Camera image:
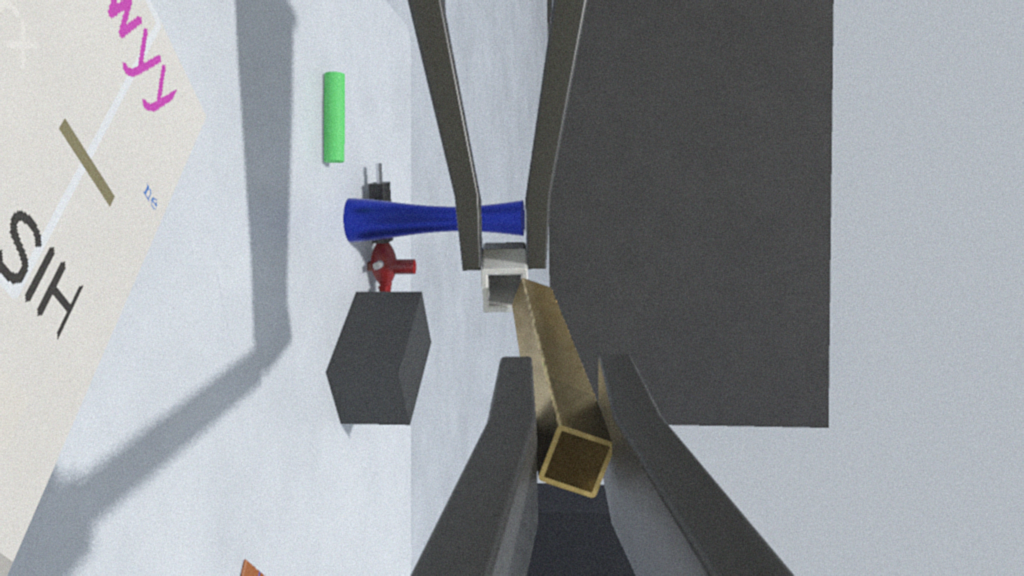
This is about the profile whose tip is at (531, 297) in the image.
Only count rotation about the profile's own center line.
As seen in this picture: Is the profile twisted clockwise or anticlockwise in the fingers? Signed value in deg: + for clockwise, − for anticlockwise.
+21.1

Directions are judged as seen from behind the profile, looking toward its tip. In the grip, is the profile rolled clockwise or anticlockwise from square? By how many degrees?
clockwise, 21.1°
